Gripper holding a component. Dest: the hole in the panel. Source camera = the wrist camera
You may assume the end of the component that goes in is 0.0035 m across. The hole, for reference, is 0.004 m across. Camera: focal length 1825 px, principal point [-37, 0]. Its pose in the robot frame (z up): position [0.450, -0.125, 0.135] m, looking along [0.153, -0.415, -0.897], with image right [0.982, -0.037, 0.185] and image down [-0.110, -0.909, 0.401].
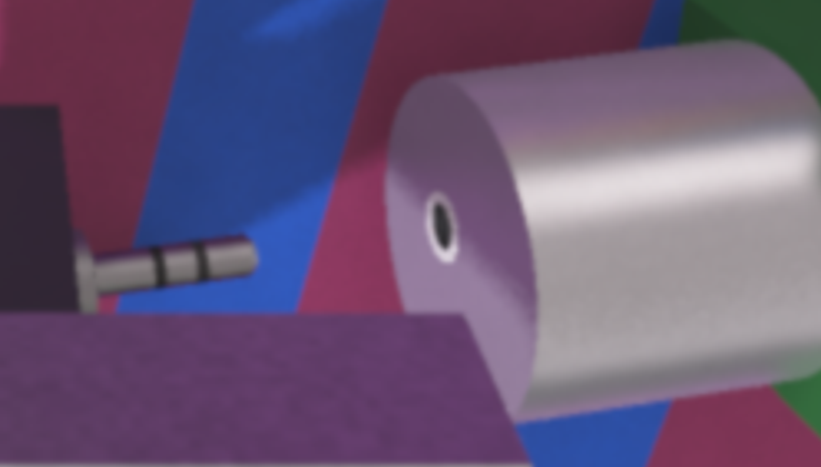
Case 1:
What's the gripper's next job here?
It's lined up and straight, so slide it straight in.

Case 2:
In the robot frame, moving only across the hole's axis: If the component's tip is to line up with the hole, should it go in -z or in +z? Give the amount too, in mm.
-z, 0.2 mm

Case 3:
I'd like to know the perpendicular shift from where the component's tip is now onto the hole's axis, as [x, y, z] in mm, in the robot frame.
[0.0, 0.0, -0.2]

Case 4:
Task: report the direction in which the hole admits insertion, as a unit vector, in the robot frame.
[1.00, 0.00, 0.00]
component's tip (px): [252, 254]
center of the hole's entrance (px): [442, 226]
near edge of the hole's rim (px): [451, 225]
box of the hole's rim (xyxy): [431, 202, 452, 251]
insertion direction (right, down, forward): [0.98, -0.11, 0.15]
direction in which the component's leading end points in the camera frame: [0.98, -0.11, 0.15]
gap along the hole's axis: 16.4 mm
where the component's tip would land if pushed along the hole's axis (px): [442, 228]
